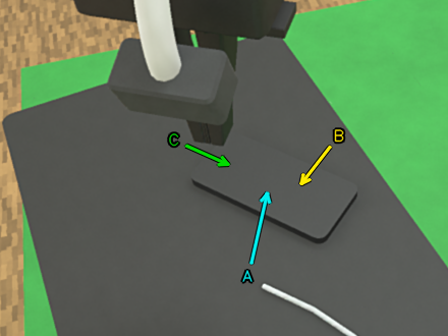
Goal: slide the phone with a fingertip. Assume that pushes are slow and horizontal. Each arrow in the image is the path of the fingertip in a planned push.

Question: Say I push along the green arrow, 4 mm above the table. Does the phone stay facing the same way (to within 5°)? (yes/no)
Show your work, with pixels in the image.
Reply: The push goes from [186, 145] to [227, 164].
In the image, it goes mostly right.
The center of mass is at [273, 184].
The push's line passes through the center of mass.
Pushing right, through the center of mass, slides it with almost no turn.
Answer: yes
